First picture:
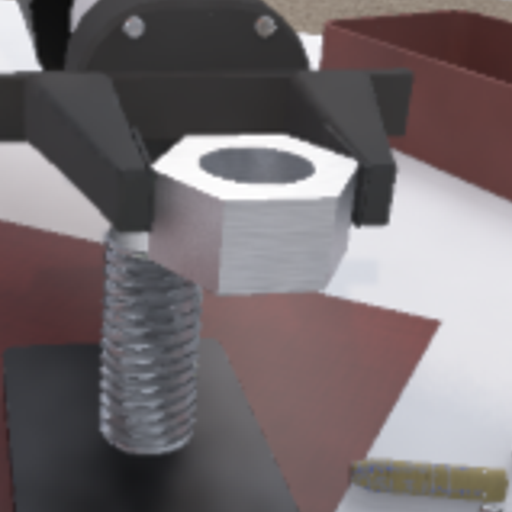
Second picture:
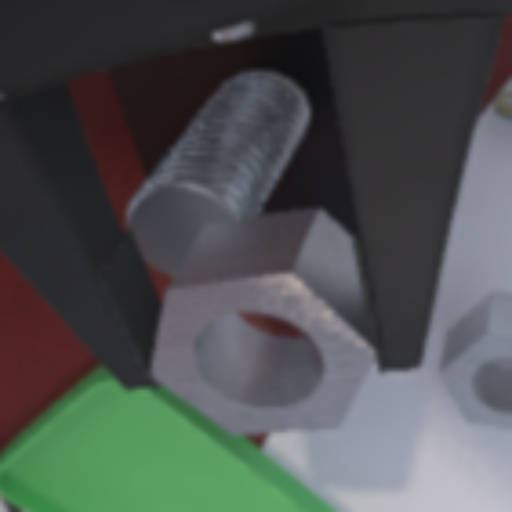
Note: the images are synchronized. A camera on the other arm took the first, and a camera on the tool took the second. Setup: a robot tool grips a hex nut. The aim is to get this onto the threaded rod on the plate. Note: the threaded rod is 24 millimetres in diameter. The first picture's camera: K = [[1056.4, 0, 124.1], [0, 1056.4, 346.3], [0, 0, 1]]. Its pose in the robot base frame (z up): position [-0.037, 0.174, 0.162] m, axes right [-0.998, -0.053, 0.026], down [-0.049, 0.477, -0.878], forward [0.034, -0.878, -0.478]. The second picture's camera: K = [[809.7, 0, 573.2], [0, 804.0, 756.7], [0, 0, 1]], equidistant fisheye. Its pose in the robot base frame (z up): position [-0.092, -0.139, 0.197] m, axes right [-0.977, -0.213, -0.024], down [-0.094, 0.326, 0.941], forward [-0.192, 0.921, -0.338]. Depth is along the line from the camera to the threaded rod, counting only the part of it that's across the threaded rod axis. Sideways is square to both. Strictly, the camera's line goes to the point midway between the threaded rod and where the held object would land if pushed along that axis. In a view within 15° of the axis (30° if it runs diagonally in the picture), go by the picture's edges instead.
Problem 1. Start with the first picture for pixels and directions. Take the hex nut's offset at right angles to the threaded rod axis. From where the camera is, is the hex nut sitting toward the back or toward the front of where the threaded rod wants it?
front
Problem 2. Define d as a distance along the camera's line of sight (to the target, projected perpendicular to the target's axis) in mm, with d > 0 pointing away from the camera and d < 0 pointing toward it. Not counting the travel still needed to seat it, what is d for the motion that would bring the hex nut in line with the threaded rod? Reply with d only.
12.6
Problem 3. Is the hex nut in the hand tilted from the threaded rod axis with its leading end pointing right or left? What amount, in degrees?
0°
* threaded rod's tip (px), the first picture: [155, 233]
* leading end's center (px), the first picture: [248, 255]
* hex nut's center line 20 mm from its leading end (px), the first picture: [256, 166]
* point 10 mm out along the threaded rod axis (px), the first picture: [157, 192]
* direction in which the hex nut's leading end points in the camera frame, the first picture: [-0.02, 0.87, 0.48]
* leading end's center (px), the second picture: [285, 293]
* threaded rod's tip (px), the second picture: [180, 233]
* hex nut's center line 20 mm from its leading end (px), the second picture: [258, 361]
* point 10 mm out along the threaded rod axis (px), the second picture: [162, 264]
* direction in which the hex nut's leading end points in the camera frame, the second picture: [0.03, -0.94, 0.33]
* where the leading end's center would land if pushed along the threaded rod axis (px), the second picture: [287, 288]
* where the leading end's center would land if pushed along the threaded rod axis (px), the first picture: [247, 261]
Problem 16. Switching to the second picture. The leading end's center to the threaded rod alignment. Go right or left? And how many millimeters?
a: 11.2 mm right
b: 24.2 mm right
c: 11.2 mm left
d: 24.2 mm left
d
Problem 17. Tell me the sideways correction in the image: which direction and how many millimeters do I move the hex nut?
Left, 24.2 mm
